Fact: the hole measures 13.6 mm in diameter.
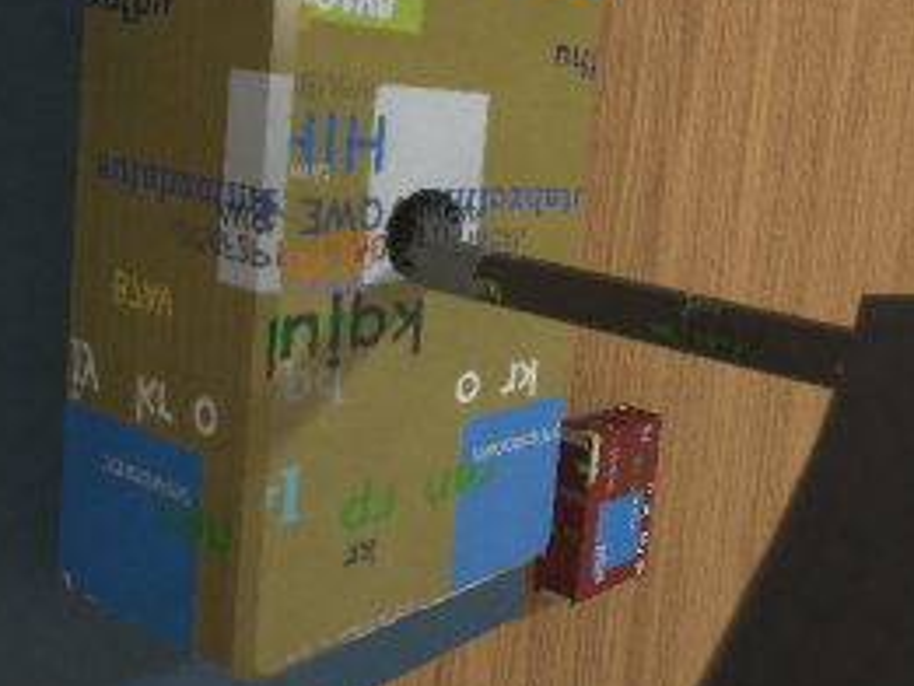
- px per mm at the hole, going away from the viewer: 5.5
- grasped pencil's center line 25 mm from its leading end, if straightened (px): (565, 293)
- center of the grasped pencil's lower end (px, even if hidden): (431, 262)
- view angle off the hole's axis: 43 degrees

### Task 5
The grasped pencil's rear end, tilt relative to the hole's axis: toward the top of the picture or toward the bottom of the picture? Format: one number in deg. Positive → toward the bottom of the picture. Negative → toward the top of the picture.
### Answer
0

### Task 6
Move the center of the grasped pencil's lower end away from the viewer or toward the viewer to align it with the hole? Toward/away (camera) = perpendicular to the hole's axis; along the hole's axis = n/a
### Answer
toward
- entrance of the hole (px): (425, 235)
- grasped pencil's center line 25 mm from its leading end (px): (565, 293)
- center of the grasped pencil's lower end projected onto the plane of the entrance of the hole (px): (426, 261)
